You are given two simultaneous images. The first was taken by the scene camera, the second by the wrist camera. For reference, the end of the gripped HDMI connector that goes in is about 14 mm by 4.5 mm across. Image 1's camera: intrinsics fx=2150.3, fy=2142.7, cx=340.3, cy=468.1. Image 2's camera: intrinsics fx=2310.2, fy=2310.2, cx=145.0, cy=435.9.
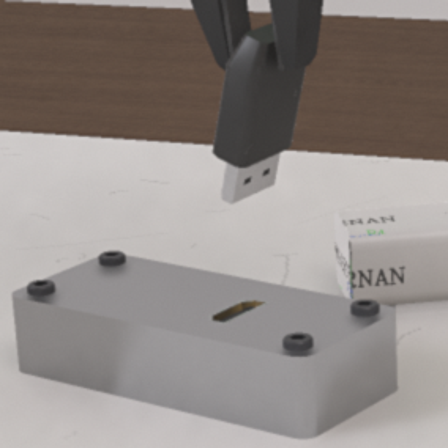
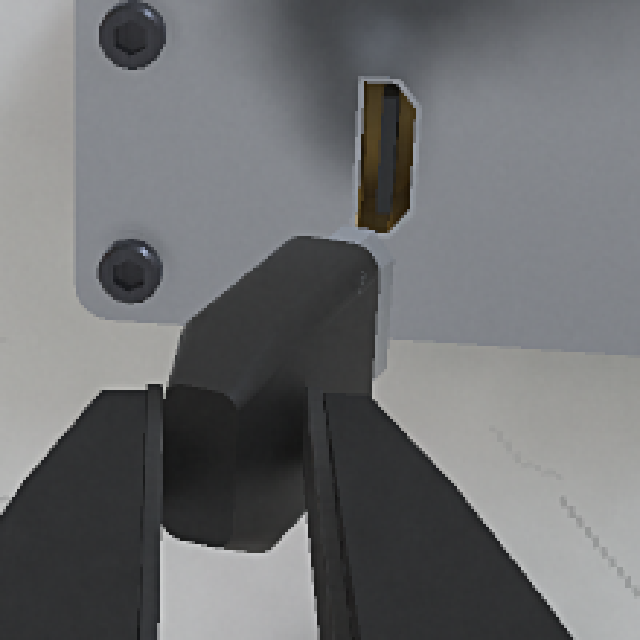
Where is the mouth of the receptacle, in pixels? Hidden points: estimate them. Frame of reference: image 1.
(236, 310)
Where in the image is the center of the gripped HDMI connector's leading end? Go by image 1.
(244, 190)
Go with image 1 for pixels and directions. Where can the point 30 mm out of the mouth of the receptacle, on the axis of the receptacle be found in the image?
(227, 168)
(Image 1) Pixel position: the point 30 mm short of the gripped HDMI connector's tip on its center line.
(268, 54)
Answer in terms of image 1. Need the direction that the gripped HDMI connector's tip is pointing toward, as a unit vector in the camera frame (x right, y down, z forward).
[-0.18, 0.81, 0.56]
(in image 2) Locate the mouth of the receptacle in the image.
(386, 158)
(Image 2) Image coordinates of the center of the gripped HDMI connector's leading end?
(365, 308)
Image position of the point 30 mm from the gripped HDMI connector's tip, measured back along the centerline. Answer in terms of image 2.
(223, 442)
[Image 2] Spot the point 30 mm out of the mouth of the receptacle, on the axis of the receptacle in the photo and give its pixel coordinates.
(366, 282)
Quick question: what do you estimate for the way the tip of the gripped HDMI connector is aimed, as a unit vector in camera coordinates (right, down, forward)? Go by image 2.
[0.42, -0.37, 0.83]
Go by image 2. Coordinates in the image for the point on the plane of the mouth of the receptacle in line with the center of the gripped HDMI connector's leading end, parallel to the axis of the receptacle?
(380, 207)
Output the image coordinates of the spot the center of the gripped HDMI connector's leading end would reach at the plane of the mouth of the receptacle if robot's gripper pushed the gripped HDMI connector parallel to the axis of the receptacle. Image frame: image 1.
(250, 304)
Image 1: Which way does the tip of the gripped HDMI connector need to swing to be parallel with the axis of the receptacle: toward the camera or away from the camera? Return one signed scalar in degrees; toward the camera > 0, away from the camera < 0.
+11.9
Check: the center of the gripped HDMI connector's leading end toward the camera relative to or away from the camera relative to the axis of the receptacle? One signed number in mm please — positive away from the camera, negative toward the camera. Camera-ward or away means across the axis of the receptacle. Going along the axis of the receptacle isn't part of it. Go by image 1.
+4
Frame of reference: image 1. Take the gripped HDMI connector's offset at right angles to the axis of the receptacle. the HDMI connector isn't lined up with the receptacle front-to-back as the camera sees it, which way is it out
back, away from the camera
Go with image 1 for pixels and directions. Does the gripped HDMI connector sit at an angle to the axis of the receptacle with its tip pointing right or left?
left
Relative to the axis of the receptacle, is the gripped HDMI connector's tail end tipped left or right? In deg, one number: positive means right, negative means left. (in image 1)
+11.6
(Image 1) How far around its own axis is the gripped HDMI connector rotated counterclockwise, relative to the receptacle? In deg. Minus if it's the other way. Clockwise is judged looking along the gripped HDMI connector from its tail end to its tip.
0.0
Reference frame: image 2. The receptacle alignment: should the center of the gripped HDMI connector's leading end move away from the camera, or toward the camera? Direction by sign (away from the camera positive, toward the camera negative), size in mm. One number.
-5
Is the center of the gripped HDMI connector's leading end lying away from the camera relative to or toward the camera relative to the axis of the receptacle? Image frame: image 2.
away
